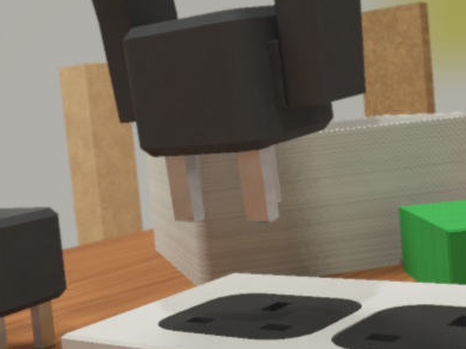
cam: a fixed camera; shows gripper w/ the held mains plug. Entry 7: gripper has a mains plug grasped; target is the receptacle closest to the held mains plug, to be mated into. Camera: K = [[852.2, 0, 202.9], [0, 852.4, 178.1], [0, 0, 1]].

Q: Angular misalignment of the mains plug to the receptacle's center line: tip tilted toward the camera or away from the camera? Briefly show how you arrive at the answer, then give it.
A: If it were straight, the mains plug would be seen about 83° from end-on
It's seen about 79° from end-on
Its top leans 83 - 79 = 4° toward the camera, so its tip points away from the camera
Final answer: Away

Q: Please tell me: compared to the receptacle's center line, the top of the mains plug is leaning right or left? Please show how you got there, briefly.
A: Tip at (248, 211)
30 mm back along its center line: (231, 89)
If it were straight, that would be at (237, 88)
The difference has a component of 5.9 px left
At about 4.16 px/mm, that's 5.9 / 4.16 = 1.4 mm
Its top leans asin(1.4 / 30) = 3° that way, so its tip points right
Final answer: Left

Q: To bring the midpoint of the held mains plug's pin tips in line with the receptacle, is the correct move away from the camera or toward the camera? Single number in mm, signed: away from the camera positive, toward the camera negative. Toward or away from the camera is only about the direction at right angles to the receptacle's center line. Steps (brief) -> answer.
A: Tip at (248, 211), receptacle at (259, 313)
Gap along the axis ≈ 25.5 mm
Pushed straight in, it lands at (258, 313)
Its miss has a component of 0.1 px toward the camera
Scale that way ≈ 0.99 px/mm
Offset = 0.1 / 0.99 = 0.1 mm
Final answer: 0.1

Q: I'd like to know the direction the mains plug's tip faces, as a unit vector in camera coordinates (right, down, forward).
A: [0.15, 0.98, 0.14]
